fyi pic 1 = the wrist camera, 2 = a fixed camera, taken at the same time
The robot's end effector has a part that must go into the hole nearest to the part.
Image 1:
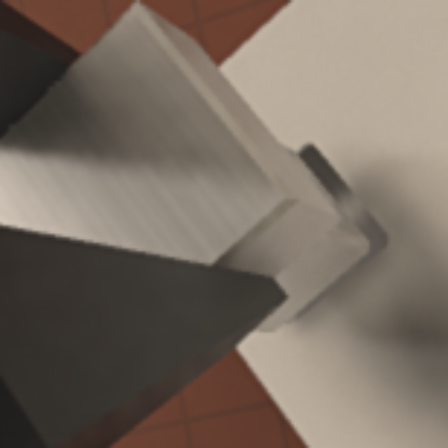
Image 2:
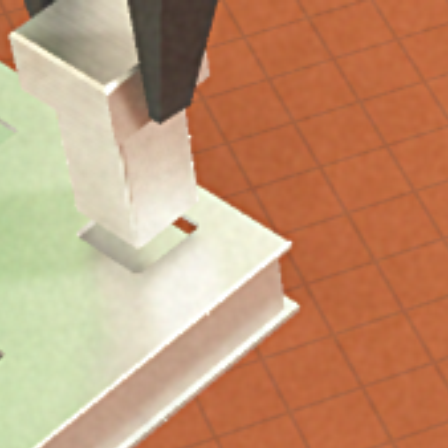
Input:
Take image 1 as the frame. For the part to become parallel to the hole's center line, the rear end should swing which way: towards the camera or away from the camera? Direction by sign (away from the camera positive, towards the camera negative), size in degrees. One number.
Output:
-1.0
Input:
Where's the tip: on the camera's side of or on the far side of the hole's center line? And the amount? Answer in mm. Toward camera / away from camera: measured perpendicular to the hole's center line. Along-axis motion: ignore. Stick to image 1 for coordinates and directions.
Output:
0.6 mm to the far side
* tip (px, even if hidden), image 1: (281, 240)
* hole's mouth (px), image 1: (299, 232)
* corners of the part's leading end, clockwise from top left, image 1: (202, 234), (290, 155), (365, 247), (272, 326)
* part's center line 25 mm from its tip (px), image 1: (228, 224)
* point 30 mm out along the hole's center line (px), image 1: (241, 214)
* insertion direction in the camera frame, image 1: [0.36, 0.08, 0.93]
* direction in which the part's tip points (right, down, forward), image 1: [0.37, 0.10, 0.92]
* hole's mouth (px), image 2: (137, 229)
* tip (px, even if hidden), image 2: (138, 206)
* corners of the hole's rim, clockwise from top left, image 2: (73, 234), (138, 184), (202, 224), (137, 275)
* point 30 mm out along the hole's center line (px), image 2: (121, 147)
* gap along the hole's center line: 6.3 mm
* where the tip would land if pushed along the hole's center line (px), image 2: (141, 223)
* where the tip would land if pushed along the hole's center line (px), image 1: (292, 243)
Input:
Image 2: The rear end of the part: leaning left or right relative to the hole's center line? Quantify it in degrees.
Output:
0.8 degrees right
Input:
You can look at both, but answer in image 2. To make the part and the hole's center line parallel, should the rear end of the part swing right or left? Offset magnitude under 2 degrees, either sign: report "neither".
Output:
neither
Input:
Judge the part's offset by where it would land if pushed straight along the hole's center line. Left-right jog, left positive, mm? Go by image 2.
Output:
1.3 mm
